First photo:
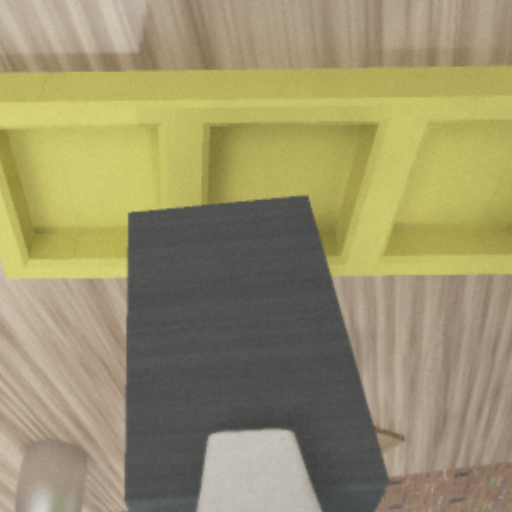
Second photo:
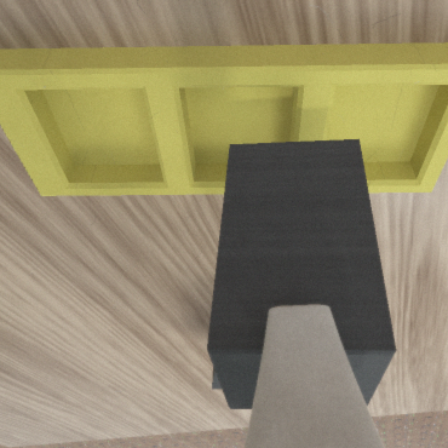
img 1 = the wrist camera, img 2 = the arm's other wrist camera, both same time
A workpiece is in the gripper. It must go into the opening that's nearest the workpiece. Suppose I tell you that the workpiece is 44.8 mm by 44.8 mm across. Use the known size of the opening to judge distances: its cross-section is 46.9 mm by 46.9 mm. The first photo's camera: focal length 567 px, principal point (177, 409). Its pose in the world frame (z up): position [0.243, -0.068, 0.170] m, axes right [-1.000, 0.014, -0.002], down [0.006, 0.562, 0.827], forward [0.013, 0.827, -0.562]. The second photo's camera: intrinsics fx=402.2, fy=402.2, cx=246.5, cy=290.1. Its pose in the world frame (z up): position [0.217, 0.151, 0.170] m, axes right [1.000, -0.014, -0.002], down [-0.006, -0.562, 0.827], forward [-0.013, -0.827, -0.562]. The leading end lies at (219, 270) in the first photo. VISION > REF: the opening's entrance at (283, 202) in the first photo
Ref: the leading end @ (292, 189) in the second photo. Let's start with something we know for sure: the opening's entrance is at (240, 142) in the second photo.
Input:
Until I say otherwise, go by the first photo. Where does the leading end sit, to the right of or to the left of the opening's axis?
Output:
left

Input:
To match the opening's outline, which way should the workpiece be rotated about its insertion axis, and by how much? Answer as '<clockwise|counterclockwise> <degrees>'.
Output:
clockwise 4

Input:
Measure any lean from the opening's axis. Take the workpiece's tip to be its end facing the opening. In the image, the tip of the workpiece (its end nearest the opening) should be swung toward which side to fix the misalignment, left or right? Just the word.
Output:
right
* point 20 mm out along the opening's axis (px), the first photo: (290, 244)
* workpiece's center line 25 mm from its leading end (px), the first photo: (227, 336)
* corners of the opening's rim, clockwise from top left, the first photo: (210, 130), (379, 127), (341, 260), (205, 261)
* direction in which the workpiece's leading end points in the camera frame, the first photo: [-0.04, -0.82, 0.57]
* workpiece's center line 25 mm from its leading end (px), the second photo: (293, 237)
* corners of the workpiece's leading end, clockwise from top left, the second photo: (232, 144), (356, 139), (342, 225), (243, 227)
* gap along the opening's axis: 30.4 mm
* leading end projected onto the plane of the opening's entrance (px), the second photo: (288, 141)
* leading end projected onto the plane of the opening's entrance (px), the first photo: (215, 203)

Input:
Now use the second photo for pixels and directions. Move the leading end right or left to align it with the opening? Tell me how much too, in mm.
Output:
21.0 mm left
